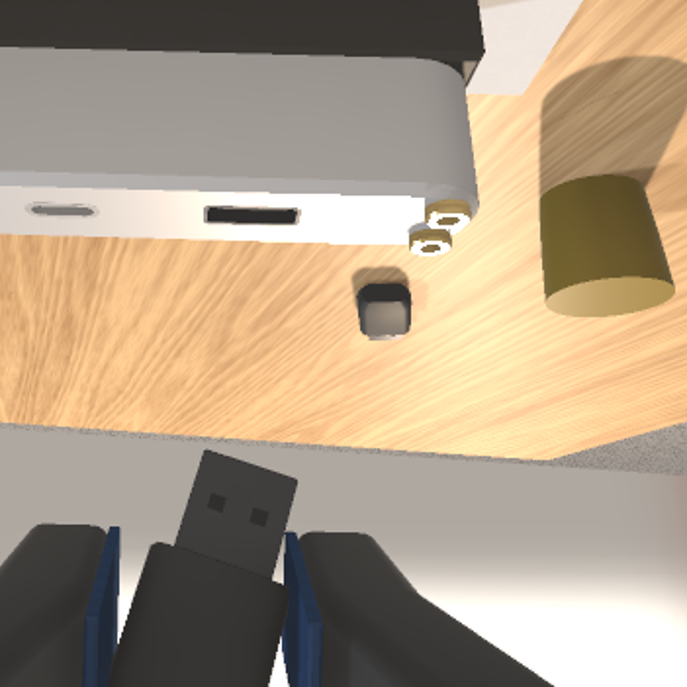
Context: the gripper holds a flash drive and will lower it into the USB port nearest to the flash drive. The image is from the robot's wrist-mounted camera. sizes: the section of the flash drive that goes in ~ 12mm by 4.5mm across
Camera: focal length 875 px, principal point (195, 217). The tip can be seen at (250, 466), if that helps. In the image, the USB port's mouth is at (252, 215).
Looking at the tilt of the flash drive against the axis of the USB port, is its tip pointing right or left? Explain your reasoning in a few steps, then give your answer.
Tip at (250, 466)
20 mm back along its center line: (200, 636)
If it were straight, that would be at (250, 646)
The difference has a component of 49.3 px left
At about 8.74 px/mm, that's 49.3 / 8.74 = 5.6 mm
Its tail end leans asin(5.6 / 20) = 16° that way, so its tip points right
=> Right

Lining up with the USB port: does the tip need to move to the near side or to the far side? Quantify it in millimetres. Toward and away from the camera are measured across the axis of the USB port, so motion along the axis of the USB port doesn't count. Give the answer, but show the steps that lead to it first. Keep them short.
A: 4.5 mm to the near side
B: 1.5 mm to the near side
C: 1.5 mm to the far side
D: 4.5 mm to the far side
Tip at (250, 466), USB port at (252, 215)
Gap along the axis ≈ 33.7 mm
Pushed straight in, it lands at (250, 220)
Its miss has a component of 4.5 px to the far side
Scale that way ≈ 3.01 px/mm
Offset = 4.5 / 3.01 = 1.5 mm
=> B
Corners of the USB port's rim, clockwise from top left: (208, 207), (298, 209), (294, 224), (207, 221)
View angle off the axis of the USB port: 65 degrees
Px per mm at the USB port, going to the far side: 3.0
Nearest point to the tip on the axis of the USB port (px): (252, 464)
